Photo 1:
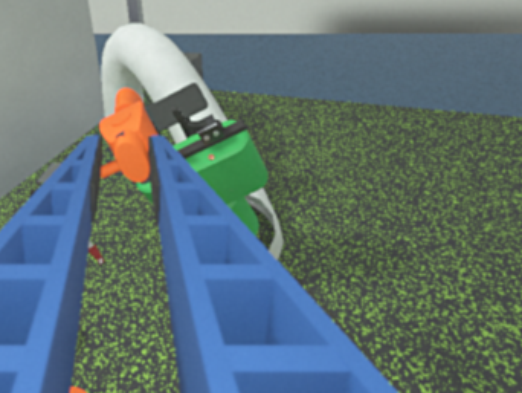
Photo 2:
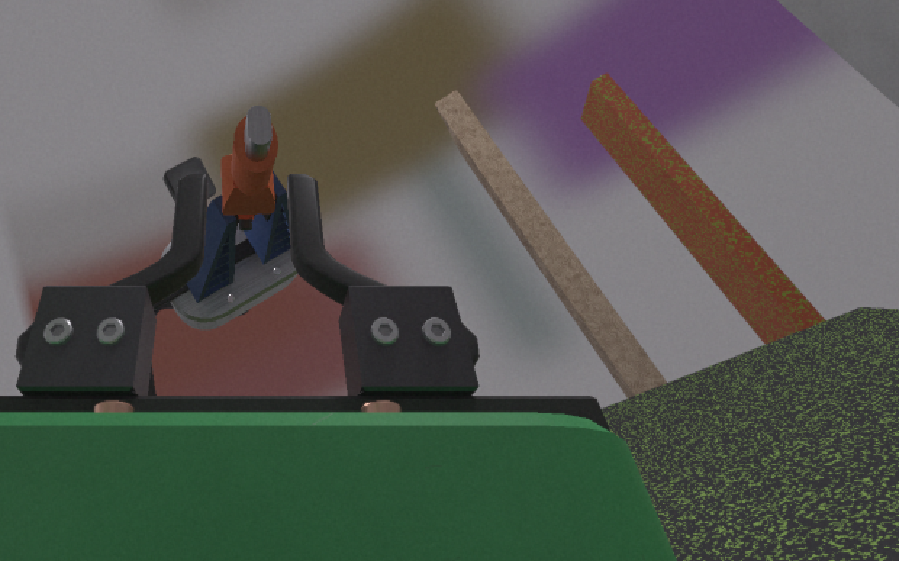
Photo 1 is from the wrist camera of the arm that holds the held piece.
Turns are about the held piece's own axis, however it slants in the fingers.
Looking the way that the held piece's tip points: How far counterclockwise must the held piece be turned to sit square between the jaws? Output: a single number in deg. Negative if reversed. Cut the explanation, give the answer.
-27
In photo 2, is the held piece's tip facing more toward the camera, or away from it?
Toward
